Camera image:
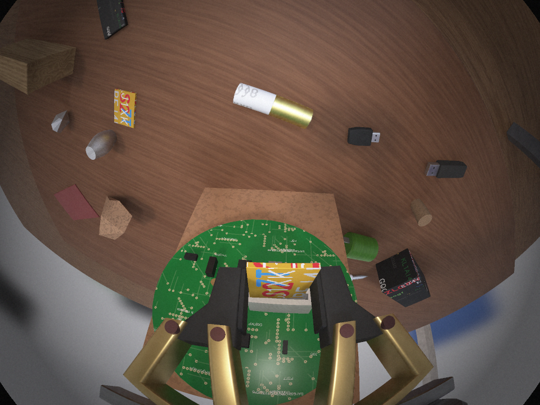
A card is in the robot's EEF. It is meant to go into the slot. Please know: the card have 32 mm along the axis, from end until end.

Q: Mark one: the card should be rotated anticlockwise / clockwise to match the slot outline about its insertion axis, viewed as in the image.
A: clockwise
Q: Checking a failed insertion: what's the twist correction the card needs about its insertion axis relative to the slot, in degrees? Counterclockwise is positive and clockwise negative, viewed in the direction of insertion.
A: -4.5°
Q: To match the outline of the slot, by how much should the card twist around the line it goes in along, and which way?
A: Clockwise, 4.5°.
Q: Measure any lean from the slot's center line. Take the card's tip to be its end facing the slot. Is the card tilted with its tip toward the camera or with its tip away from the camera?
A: It's tilted 3.0° with its tip away from the camera.
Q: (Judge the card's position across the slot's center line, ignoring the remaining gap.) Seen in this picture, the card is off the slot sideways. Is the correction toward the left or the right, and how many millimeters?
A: Toward the right, 2.1 mm
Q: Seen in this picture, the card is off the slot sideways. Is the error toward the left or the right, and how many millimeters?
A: Toward the left, 2.1 mm
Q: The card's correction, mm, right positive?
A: 2.1 mm
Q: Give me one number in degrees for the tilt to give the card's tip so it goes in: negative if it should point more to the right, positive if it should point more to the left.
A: -3.3°
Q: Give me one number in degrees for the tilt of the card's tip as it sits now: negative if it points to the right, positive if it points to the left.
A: +3.3°
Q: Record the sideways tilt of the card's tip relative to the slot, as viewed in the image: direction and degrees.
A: Left, 3.3°
